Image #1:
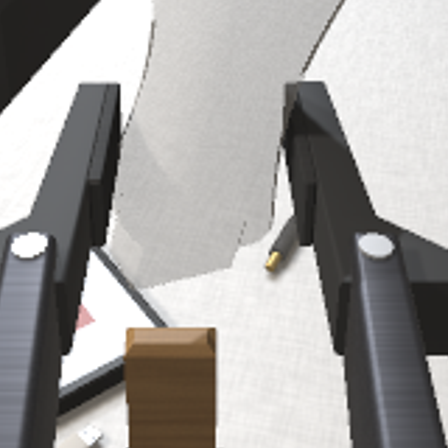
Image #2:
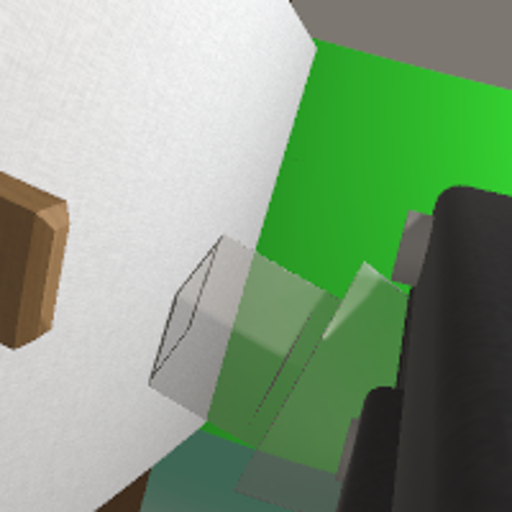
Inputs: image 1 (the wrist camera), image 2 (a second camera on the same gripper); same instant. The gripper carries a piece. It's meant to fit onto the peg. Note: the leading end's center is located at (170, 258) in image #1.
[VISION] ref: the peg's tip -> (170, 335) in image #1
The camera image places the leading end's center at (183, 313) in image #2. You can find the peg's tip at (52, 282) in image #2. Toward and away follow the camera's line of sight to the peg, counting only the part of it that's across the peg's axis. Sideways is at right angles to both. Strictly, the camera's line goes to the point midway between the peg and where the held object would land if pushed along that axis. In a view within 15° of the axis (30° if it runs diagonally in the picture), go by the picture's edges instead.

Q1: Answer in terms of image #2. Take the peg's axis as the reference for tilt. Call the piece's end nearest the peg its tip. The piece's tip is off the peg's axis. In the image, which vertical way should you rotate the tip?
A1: Down

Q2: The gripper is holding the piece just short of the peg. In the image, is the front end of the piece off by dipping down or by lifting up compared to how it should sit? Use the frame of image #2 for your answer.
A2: up
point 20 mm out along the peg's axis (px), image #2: (201, 343)
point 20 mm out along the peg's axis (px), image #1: (168, 263)
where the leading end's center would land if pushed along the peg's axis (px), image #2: (76, 269)

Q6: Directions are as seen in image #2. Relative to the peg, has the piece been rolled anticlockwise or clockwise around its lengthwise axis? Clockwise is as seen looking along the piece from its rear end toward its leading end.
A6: anticlockwise

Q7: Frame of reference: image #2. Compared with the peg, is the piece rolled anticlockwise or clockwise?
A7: anticlockwise

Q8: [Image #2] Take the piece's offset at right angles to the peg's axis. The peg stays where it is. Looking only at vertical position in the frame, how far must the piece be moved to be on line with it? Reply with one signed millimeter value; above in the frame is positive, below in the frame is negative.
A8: -2.8 mm

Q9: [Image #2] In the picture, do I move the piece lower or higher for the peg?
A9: Move it lower in the picture.
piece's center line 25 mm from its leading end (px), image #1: (196, 164)
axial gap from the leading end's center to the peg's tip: 15.3 mm

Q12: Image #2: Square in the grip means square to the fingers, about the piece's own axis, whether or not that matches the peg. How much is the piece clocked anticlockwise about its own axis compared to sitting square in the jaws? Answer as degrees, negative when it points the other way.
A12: +29
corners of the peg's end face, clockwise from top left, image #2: (54, 230), (70, 223), (51, 329), (36, 339)
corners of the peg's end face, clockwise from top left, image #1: (134, 328), (207, 328), (207, 343), (133, 343)
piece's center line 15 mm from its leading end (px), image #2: (288, 374)
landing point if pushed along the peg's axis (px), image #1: (172, 312)

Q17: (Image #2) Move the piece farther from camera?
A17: No

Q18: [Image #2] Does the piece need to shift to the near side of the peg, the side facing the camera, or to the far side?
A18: near

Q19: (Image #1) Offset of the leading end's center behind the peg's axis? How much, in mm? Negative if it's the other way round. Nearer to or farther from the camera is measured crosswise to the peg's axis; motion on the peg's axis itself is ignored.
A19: +6.4
